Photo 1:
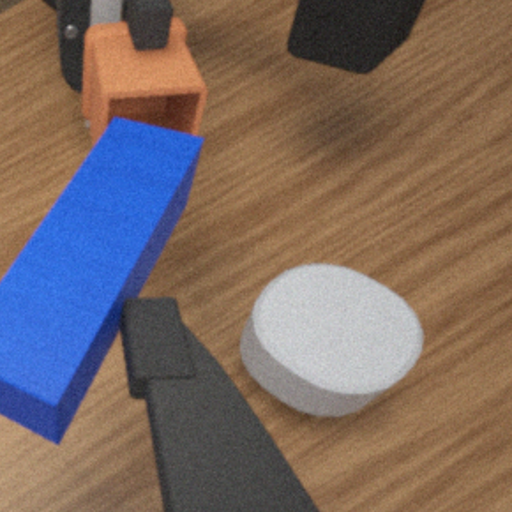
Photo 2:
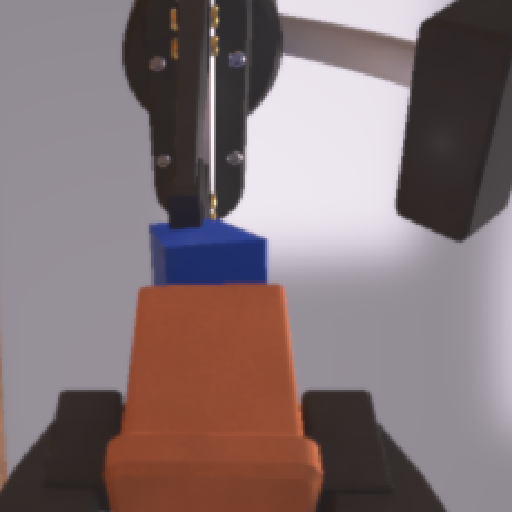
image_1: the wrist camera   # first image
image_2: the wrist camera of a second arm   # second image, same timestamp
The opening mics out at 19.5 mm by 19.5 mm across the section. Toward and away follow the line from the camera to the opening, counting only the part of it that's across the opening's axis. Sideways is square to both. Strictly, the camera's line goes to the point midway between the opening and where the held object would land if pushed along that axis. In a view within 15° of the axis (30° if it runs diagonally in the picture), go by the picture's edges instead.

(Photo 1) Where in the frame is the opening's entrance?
x=148, y=135
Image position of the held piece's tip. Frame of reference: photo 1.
x=152, y=161
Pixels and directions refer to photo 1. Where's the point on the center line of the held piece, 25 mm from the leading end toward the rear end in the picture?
x=103, y=242
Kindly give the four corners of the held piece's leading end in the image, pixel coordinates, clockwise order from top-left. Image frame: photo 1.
x=115, y=115, x=204, y=137, x=187, y=204, x=110, y=181
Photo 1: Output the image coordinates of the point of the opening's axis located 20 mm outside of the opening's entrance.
x=162, y=187
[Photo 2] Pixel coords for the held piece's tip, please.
x=217, y=294
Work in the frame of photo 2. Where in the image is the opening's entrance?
x=210, y=338
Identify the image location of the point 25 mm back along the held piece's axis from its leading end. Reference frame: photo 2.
x=201, y=275
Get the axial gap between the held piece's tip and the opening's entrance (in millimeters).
12.5
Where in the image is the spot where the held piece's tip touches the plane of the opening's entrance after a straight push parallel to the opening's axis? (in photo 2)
x=218, y=343
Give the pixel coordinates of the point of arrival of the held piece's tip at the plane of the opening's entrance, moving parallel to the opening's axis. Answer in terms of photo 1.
x=144, y=130
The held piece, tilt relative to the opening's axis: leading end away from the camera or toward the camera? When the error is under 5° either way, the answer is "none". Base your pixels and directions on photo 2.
Toward
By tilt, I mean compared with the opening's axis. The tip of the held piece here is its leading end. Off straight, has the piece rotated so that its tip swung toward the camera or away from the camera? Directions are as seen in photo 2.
Toward the camera
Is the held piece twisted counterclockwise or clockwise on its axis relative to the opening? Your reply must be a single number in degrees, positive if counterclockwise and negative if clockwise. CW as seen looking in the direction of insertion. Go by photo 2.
0
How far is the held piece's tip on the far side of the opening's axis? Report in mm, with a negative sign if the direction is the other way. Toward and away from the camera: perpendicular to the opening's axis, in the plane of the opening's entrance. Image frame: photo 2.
1.1
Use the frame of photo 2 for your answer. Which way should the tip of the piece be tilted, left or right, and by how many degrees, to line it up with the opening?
Left, 8 degrees
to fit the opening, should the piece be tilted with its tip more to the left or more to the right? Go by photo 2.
left
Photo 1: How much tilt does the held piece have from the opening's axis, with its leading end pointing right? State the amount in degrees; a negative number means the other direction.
30
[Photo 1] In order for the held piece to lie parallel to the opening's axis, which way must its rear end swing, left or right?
Right
